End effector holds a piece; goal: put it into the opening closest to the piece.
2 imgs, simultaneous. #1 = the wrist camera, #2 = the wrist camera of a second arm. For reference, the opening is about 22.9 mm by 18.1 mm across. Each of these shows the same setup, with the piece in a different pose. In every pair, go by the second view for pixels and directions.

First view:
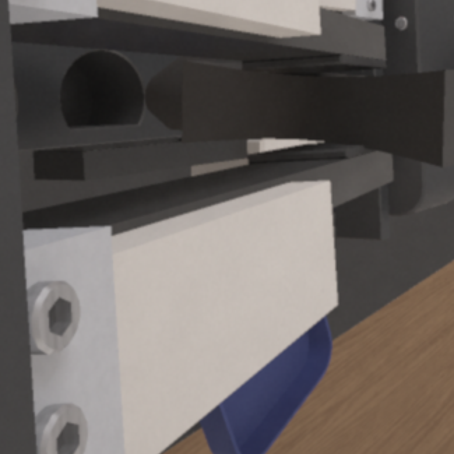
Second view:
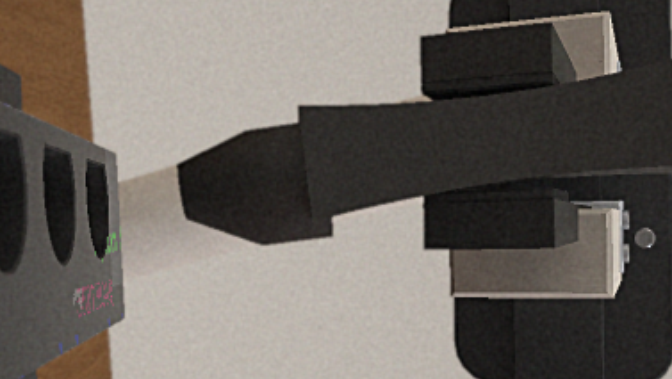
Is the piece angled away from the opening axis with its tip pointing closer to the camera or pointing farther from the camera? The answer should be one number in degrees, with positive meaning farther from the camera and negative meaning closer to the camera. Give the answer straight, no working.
1
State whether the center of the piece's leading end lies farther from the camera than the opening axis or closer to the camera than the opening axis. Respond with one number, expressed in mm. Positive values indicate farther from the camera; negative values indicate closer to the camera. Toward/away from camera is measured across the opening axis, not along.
0.3
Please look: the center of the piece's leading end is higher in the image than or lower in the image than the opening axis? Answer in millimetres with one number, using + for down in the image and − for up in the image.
0.0

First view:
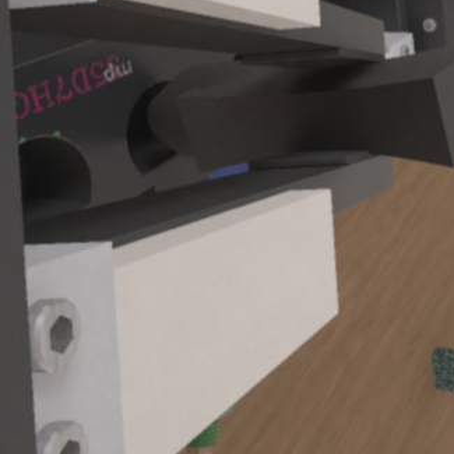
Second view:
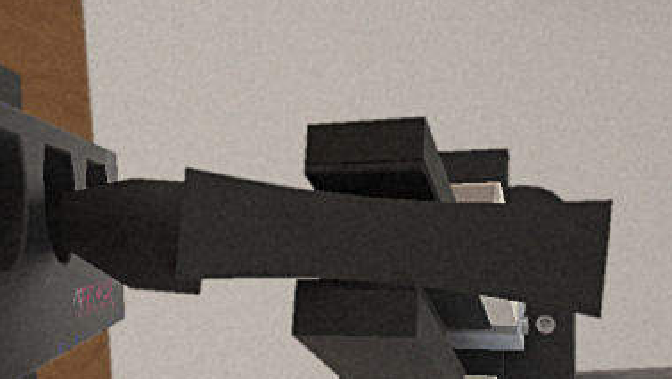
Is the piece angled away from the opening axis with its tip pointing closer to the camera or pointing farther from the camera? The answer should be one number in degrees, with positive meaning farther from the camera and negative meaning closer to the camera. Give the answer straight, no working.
-1
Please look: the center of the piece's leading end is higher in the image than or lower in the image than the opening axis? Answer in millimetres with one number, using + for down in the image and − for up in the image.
3.5

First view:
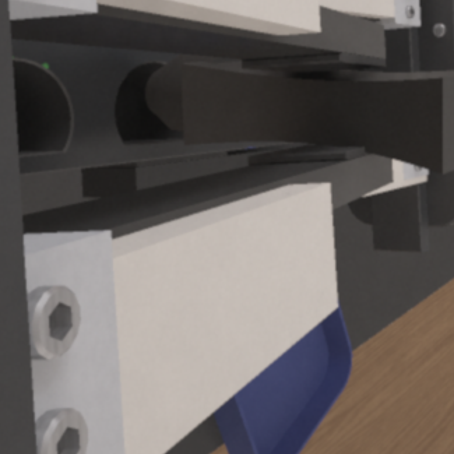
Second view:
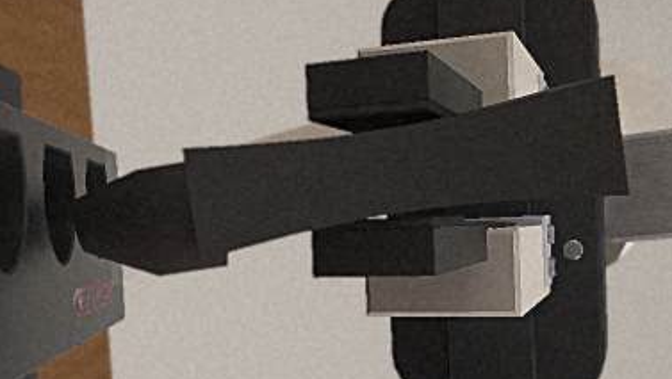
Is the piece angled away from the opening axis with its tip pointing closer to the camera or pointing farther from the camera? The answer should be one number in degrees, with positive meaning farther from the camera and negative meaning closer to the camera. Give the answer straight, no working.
0
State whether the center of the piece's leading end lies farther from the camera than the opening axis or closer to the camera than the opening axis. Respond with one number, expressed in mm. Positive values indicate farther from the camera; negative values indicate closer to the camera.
0.3
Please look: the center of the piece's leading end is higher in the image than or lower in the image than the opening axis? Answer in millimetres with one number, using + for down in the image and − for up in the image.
4.4

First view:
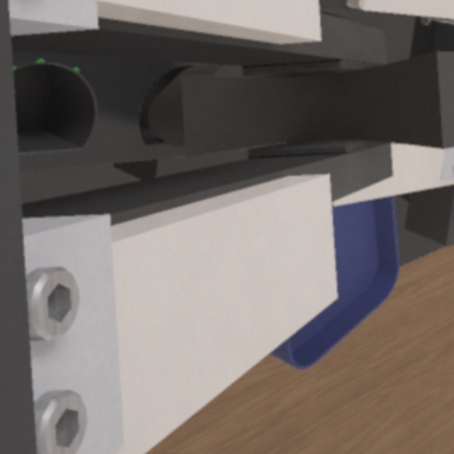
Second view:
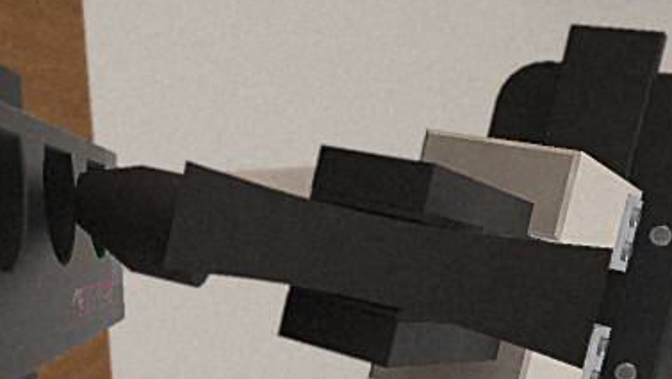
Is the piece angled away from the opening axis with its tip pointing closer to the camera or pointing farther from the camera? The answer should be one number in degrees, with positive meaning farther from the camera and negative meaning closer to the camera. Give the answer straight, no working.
10
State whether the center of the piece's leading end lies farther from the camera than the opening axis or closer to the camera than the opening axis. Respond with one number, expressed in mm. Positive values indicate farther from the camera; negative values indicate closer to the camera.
6.6
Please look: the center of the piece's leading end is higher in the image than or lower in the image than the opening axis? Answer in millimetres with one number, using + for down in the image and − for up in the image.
0.3

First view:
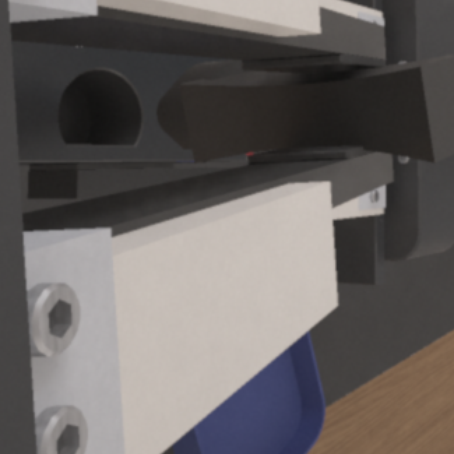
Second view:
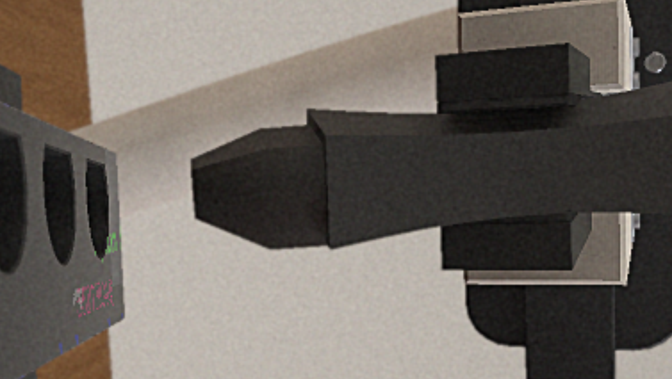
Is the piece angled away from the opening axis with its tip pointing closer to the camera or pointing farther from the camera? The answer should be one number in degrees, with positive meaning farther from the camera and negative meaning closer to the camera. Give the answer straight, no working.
-4
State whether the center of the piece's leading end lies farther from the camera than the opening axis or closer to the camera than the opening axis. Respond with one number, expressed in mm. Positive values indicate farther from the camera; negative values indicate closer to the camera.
-2.7
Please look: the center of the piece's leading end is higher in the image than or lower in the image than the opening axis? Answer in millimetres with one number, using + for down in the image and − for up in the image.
-0.1

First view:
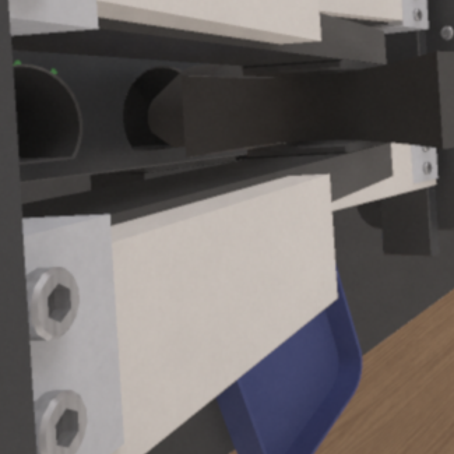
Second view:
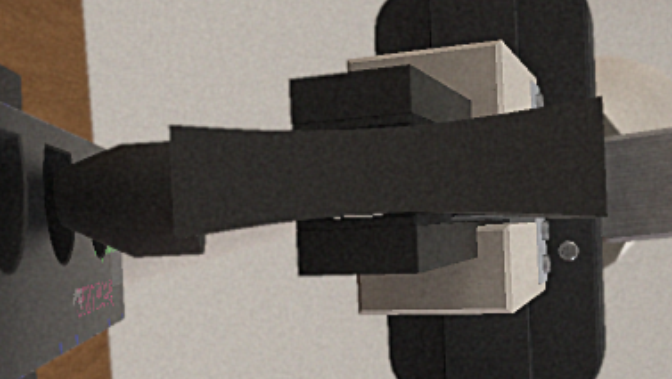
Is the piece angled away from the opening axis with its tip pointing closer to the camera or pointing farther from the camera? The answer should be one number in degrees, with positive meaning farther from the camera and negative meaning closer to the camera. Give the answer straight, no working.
0
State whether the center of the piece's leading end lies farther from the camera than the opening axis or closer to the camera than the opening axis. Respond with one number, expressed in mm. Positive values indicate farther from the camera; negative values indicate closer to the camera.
0.0
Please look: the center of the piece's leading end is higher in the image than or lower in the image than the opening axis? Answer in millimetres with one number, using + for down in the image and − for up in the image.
0.0
